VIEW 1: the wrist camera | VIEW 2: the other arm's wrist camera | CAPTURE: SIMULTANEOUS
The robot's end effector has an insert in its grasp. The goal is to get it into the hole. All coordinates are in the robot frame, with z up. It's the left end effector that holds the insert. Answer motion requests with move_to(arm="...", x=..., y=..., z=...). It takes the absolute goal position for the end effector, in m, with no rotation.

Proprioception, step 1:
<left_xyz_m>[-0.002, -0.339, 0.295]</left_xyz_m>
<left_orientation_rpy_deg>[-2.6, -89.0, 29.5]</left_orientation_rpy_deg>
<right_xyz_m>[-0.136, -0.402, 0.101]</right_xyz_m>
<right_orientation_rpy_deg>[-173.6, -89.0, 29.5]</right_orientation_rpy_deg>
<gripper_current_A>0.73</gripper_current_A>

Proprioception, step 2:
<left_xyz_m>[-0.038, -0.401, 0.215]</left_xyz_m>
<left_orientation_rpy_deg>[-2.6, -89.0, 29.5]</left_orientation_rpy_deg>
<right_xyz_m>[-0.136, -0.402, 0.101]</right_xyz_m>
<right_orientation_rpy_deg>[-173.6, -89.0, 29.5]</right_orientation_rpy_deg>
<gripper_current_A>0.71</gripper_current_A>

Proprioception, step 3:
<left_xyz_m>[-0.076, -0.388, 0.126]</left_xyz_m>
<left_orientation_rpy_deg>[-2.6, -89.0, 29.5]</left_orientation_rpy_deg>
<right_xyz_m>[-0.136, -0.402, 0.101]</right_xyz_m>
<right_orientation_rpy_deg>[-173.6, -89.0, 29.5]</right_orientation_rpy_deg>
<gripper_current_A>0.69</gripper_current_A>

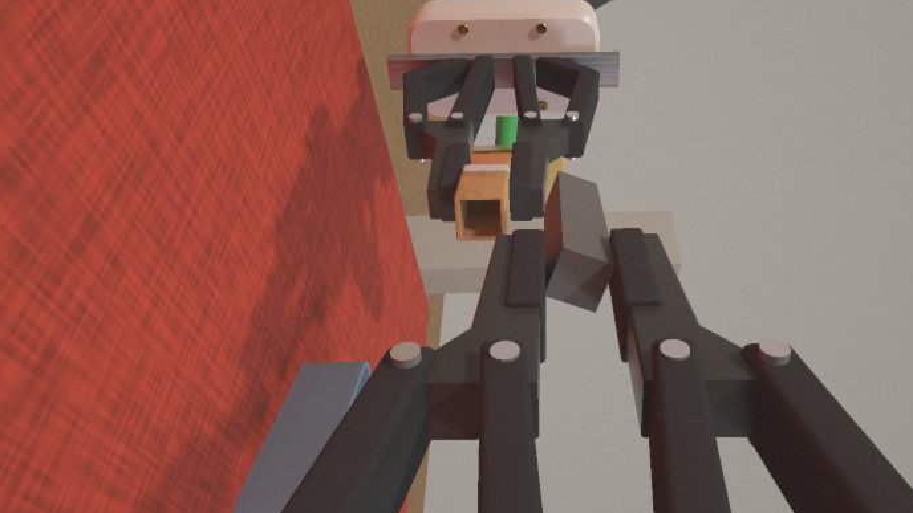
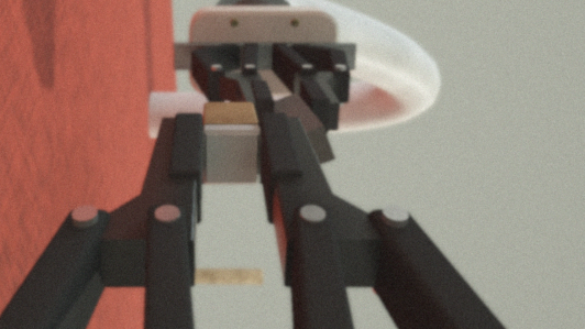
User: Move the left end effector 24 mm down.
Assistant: move_to(arm="left", x=-0.076, y=-0.388, z=0.102)
